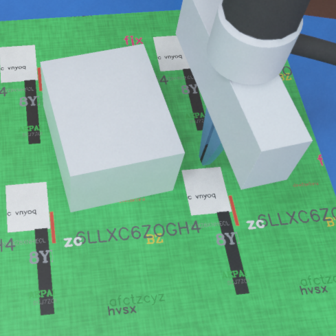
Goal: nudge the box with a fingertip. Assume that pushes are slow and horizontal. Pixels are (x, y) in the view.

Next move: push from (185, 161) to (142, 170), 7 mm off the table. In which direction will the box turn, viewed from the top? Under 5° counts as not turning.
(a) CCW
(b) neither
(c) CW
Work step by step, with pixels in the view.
In the view, it goes mostly left.
The center of mass is at (107, 127). Projected to the push's height, it's at (106, 142).
The push's line passes below the center of mass.
Pushing left, below the center of mass, turns it clockwise.
Answer: c
